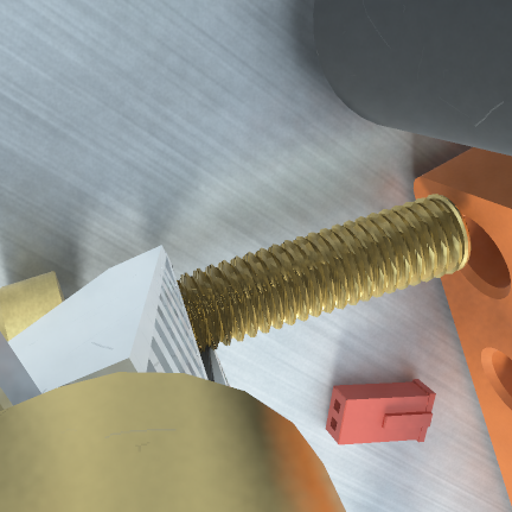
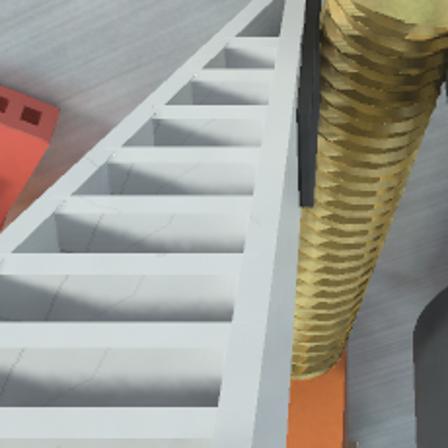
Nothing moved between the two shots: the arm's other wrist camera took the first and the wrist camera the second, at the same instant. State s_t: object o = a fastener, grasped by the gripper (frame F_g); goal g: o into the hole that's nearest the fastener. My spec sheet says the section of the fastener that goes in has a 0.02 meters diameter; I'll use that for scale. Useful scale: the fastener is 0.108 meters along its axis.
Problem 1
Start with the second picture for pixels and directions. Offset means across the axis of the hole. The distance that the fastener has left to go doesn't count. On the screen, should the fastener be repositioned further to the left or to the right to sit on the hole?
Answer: It should be repositioned further to the left.

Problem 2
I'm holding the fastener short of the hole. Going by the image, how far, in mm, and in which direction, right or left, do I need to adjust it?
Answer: 9.7 mm, left

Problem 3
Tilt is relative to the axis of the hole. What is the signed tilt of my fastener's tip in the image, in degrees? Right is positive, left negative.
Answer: -12°

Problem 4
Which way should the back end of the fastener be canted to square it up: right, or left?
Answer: It should be canted left.
